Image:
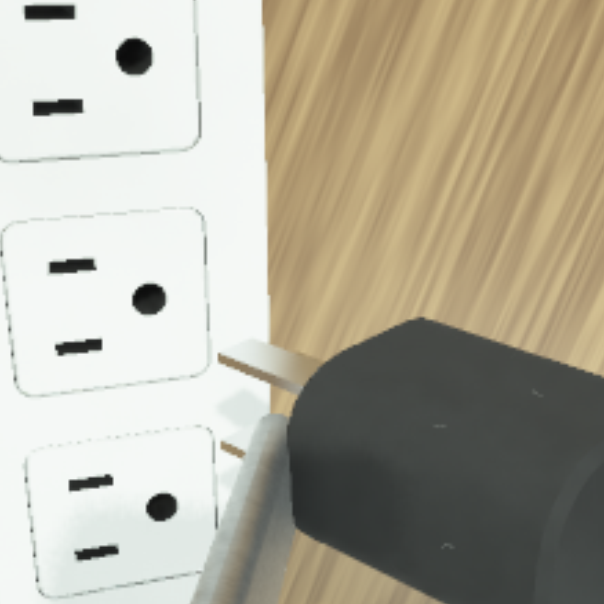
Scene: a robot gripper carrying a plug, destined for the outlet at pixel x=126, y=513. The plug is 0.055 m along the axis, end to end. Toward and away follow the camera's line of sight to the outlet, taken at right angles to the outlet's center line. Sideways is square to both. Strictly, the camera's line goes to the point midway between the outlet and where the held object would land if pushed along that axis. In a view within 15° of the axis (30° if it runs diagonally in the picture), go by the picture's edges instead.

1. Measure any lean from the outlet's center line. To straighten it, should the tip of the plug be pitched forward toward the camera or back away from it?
The tip should be pitched back away from the camera.
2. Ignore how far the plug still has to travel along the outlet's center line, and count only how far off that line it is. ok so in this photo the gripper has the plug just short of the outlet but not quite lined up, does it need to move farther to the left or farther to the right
farther to the left
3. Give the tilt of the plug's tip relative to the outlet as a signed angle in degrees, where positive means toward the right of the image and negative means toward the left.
-27°
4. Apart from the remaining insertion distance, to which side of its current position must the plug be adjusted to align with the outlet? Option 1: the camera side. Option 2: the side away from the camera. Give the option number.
2
